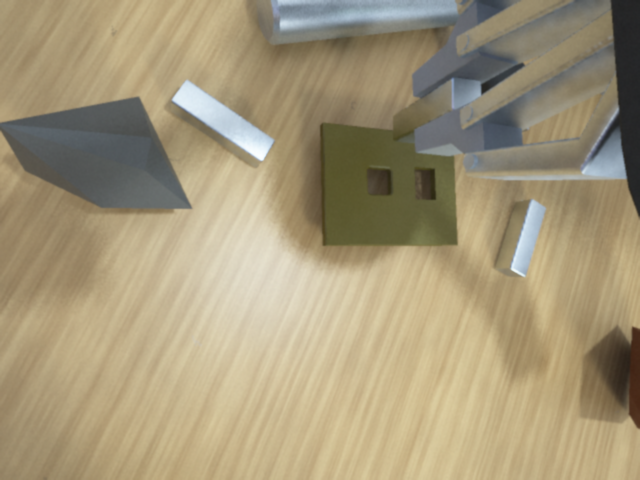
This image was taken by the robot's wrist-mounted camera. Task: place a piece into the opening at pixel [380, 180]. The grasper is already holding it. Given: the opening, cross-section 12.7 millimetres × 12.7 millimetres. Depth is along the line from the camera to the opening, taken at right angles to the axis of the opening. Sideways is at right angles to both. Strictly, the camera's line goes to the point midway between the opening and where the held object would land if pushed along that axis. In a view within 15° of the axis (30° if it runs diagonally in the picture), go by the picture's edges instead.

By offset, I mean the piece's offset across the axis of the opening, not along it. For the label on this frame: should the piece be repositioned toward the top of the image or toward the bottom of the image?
Bottom
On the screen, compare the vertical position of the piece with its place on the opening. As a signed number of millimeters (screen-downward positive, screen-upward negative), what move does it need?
+16 mm
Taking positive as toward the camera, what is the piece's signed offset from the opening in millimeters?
-14 mm
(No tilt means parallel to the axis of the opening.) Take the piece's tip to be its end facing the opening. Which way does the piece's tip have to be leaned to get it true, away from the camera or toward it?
Toward
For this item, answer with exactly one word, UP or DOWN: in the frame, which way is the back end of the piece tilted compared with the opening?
DOWN
